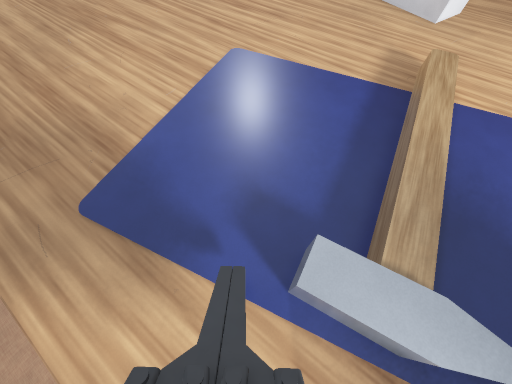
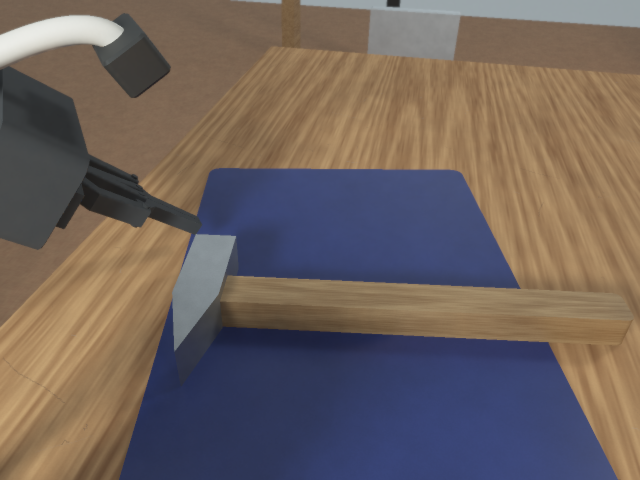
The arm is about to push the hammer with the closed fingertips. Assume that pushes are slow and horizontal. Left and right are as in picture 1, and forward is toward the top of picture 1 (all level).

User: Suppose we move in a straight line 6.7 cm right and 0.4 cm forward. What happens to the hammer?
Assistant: It slides along with almost no turn.

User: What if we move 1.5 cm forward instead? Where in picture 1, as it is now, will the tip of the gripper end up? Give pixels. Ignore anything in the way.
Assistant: [234, 243]

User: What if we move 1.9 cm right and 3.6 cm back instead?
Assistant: [275, 368]
